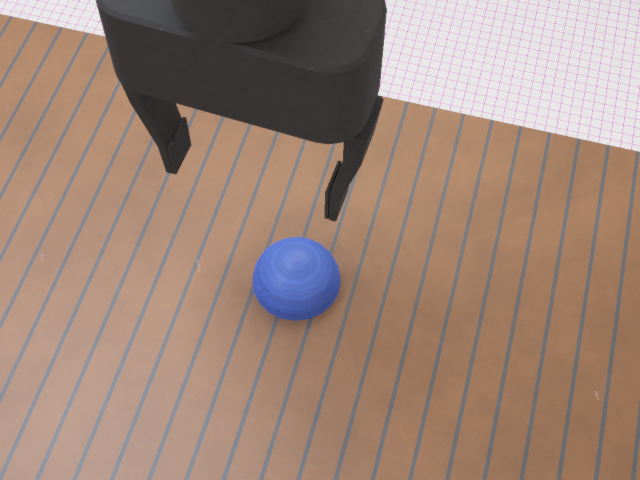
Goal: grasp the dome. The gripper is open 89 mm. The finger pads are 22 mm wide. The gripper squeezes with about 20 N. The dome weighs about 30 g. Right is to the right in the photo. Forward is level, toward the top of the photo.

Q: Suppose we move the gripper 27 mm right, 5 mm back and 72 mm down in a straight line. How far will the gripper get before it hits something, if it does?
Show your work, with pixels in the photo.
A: Path of the gripper's tip: (256, 181) to (304, 252)
Height above the table: 101 mm to 29 mm
Nothing is in the way.
Answer: All the way
